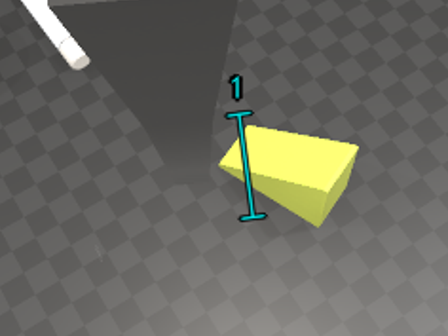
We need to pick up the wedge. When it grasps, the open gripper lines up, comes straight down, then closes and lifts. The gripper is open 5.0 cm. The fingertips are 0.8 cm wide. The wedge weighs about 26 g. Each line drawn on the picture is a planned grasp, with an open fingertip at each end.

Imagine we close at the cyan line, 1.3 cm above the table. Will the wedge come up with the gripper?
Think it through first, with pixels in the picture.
Open fingertips: (239, 114) and (252, 217)
Way in: clear.
The fingers overlap it by 0.5 cm from their tips.
They meet a corner or a slope.
That's too steep for friction to hold.
Answer: No
